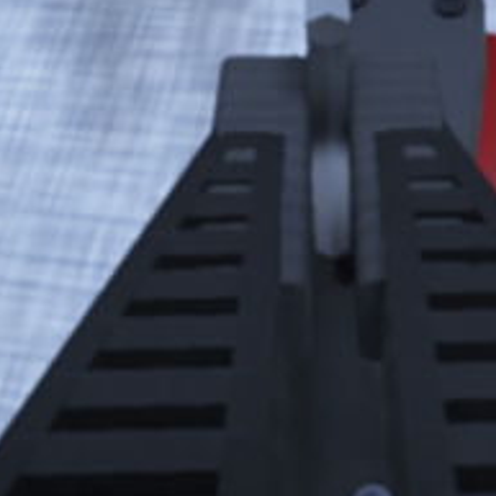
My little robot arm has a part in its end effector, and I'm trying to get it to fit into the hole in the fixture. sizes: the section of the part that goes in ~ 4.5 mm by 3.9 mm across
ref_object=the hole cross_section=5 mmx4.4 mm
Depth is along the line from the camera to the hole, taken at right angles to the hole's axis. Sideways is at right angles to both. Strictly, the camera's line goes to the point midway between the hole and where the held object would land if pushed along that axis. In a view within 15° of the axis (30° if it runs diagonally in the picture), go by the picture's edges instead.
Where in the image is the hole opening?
(348, 269)
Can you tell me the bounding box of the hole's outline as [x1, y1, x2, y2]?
[332, 253, 365, 287]
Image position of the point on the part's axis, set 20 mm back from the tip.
(329, 153)
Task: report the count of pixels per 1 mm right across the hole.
7.3
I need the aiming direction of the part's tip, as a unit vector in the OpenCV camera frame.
[0.01, 0.66, 0.75]
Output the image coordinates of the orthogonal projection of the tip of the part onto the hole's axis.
(337, 239)
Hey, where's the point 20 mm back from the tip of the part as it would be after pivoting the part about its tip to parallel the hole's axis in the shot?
(305, 174)
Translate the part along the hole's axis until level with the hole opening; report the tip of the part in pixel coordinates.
(343, 272)
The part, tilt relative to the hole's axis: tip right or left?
Left
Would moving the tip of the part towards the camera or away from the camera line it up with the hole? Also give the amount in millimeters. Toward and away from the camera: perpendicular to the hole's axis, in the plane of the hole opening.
0 mm
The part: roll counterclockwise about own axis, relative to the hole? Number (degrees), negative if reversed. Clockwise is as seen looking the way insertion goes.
12.9
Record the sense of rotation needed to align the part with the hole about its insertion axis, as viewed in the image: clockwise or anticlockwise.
clockwise
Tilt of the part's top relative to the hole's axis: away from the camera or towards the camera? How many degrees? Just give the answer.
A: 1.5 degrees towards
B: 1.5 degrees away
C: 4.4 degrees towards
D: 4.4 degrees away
D
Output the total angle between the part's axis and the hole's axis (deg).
10.7
